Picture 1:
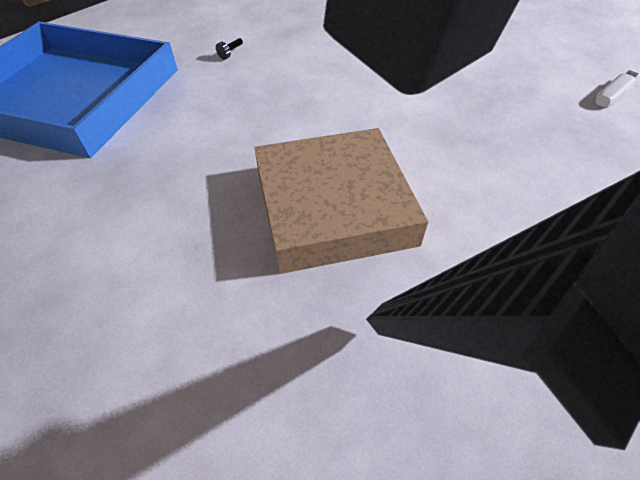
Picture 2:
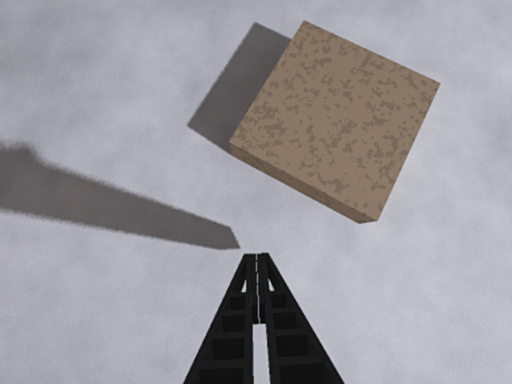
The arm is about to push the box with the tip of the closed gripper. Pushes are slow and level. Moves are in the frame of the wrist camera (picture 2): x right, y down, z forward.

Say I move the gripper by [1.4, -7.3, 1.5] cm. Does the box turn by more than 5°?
Yes.

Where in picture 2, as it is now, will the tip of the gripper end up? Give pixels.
[281, 122]

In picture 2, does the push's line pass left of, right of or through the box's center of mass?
Left of it
